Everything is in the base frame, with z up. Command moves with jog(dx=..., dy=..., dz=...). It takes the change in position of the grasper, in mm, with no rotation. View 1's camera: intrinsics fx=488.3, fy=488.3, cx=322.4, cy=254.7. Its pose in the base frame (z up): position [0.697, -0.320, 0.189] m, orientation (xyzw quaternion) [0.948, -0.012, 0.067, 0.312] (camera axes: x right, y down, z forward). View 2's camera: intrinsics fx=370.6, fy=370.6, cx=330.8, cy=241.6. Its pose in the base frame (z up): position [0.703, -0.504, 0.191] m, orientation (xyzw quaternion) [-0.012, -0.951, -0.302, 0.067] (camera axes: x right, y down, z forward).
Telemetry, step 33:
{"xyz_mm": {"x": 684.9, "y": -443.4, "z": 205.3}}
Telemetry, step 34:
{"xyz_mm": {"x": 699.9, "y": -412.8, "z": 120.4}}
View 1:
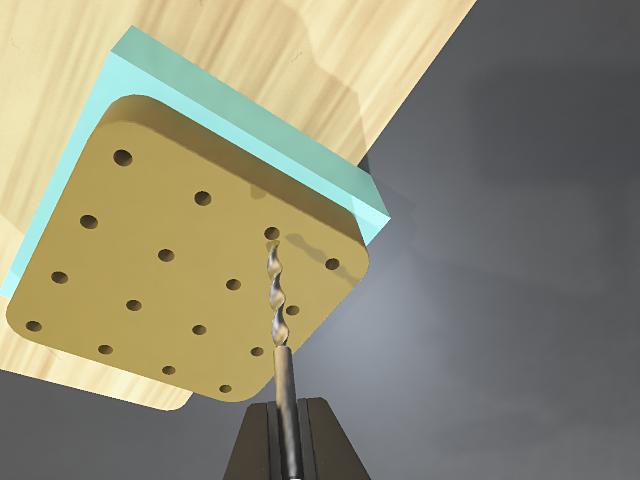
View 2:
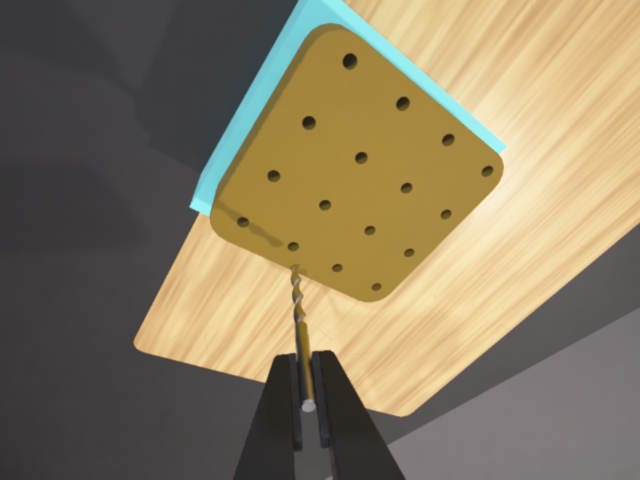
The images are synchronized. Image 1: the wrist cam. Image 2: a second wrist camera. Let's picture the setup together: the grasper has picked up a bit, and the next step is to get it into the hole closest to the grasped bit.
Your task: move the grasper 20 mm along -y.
jog(dx=0.0, dy=-20.0, dz=0.0)
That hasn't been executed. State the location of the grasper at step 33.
{"x": 684.9, "y": -443.4, "z": 205.3}
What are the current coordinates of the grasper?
{"x": 699.9, "y": -412.8, "z": 120.4}
